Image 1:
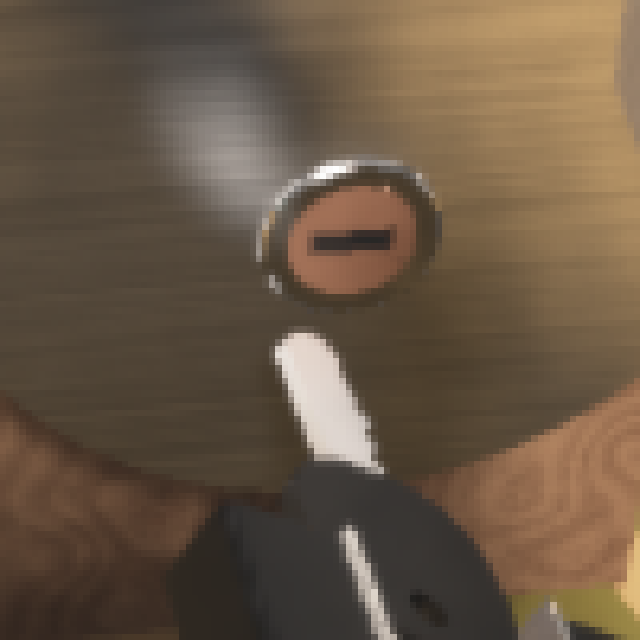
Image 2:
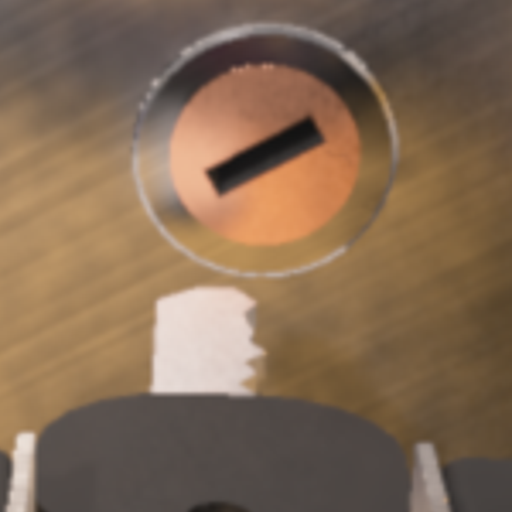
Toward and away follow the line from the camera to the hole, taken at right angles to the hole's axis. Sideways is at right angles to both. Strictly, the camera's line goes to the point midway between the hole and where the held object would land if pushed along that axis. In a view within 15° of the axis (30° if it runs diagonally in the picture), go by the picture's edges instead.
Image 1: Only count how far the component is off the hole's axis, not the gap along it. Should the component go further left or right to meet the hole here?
right
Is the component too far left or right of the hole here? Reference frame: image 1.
left
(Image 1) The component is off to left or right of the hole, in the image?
Left
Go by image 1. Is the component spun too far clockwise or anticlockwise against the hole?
clockwise
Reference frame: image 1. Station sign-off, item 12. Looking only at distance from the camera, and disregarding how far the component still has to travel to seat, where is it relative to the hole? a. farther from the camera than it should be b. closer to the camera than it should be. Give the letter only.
a
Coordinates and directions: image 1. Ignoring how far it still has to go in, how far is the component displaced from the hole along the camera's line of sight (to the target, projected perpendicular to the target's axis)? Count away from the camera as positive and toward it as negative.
+2 mm
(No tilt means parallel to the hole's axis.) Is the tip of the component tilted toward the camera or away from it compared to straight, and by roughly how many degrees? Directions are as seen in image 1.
Away from the camera, 2°
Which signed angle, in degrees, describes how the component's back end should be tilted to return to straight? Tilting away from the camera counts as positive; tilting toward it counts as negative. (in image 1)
+2°
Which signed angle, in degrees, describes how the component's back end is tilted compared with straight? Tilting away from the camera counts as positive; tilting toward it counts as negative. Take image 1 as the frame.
-2°
